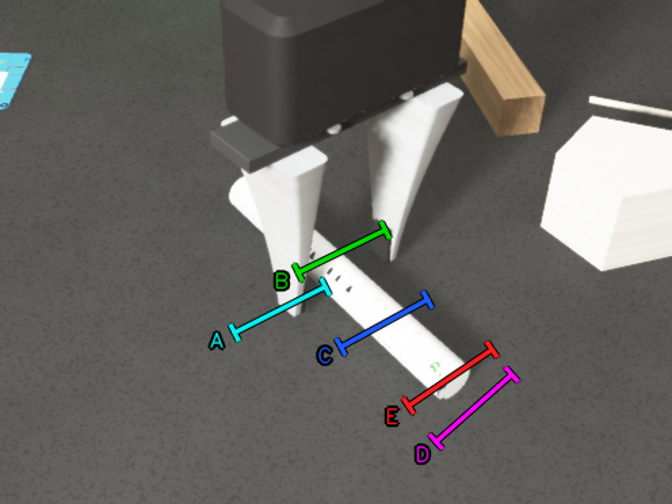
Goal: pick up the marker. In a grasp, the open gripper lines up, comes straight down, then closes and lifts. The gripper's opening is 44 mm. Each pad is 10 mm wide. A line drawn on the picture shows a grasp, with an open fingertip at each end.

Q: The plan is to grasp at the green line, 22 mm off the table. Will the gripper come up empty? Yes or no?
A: Yes
